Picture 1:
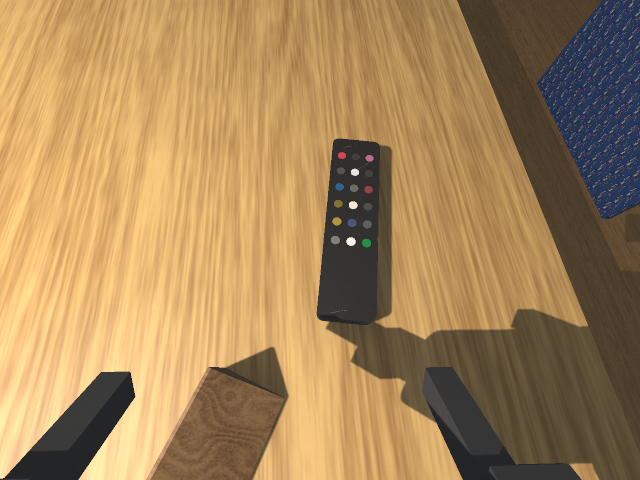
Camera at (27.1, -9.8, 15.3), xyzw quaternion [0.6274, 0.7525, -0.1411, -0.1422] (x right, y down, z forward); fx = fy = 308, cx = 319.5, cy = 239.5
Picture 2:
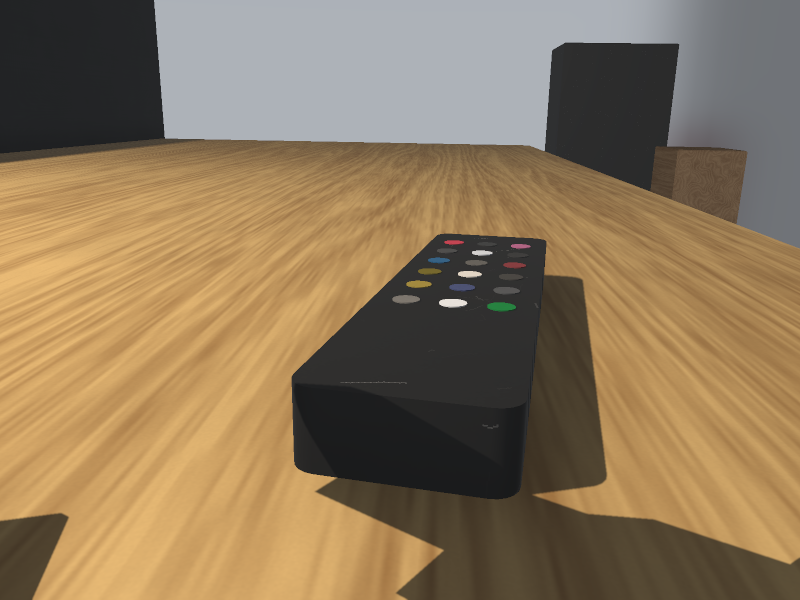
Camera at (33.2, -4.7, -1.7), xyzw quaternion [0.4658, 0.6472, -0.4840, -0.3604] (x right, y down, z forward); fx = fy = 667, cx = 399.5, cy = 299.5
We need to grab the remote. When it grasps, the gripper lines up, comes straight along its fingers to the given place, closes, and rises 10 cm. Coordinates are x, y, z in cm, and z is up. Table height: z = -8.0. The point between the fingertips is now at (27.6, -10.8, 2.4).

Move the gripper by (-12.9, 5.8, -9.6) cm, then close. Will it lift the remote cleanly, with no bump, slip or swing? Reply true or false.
false

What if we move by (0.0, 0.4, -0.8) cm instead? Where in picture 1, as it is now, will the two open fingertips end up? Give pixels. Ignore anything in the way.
(154, 383) and (426, 379)

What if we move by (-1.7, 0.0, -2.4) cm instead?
(175, 341) and (407, 339)
